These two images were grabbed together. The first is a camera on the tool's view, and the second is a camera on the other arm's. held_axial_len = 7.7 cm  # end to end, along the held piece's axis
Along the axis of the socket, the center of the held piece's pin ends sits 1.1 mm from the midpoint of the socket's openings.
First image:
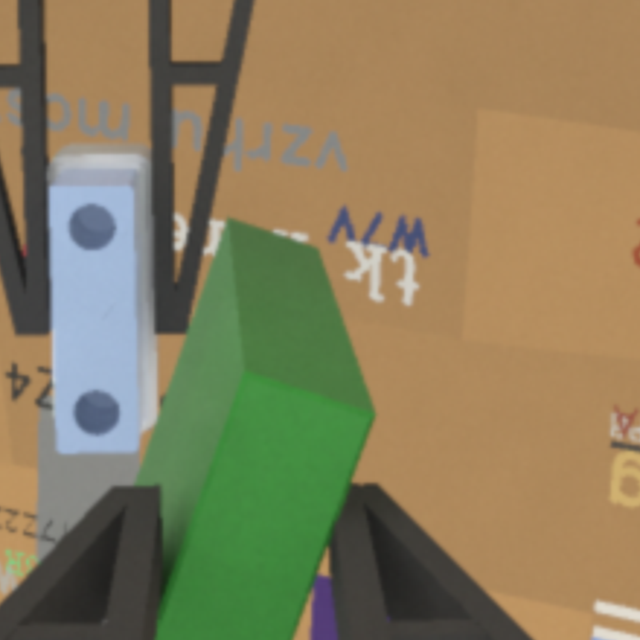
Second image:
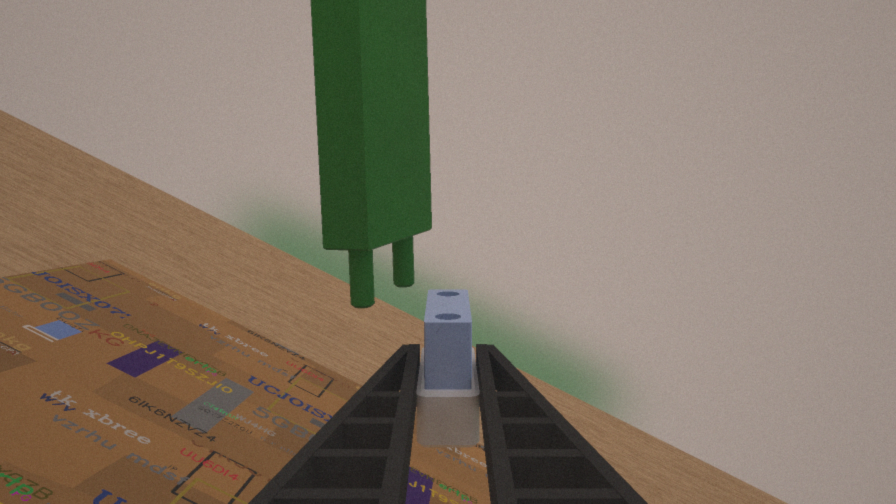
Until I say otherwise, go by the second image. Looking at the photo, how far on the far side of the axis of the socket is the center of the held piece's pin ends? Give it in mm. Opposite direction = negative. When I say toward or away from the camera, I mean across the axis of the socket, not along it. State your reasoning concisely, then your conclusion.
The second image: tip at x=384, y=295, socket at x=448, y=304
The first image: tip at x=218, y=353, socket at x=94, y=320
Let g be the gap along the axis, d the offset away from the second image's camera, and s the offset to the right in the second image
s ≈ -13.0 mm
In the second image it looks 1.9 mm out along the axis: 0.97 g + 0.23 d + 0.01 s = 1.9
In the first image it looks -0.8 mm out along the axis: 0.22 g + 0.9 d + 0.36 s = -0.8
Solving: g = 1.1 mm, d = 4.0 mm
=> 4.0
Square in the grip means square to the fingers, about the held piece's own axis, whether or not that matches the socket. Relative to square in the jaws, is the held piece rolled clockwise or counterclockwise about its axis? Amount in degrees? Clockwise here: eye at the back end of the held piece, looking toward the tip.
clockwise, 20°
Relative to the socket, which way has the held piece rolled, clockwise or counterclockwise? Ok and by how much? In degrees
clockwise, 20°
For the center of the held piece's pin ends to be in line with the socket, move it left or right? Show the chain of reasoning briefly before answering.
Tip at x=384, y=295, socket at x=448, y=304
Gap along the axis ≈ 1.1 mm
Pushed straight in, it lands at x=384, y=300
Its miss has a component of 63.1 px left
Scale that way ≈ 4.84 px/mm
Offset = 63.1 / 4.84 = 13.0 mm
=> right
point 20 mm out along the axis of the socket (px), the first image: x=80, y=364
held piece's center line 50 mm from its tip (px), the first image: x=226, y=491
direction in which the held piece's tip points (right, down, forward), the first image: [-0.02, -0.17, 0.99]
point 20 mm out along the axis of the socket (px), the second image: x=448, y=206
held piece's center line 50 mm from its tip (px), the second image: x=375, y=48
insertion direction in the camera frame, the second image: [0.00, 0.99, 0.15]
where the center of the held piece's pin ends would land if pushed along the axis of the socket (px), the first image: x=218, y=351
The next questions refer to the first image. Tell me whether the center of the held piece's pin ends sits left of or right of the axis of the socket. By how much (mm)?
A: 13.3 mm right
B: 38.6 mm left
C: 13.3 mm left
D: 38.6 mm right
A
